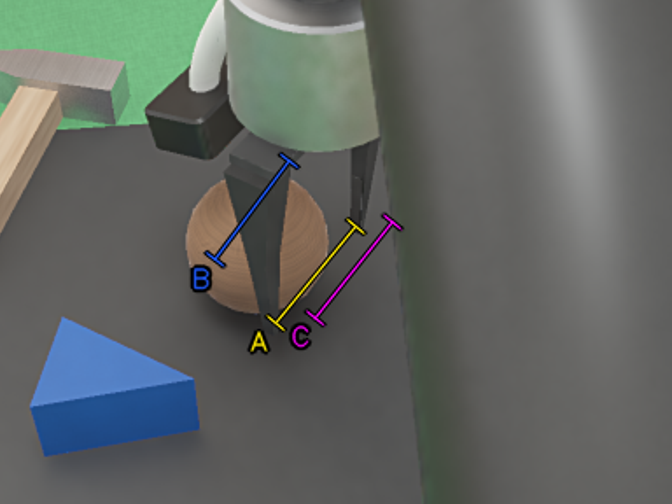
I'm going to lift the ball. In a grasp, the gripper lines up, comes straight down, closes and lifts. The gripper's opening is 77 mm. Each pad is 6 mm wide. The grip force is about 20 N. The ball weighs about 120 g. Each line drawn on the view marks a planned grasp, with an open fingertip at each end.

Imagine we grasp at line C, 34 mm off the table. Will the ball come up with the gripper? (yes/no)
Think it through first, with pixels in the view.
Open fingertips: (315, 318) and (392, 222)
Way in: clear.
Between the pads: nothing. They close 11 mm to the side of it.
Answer: no
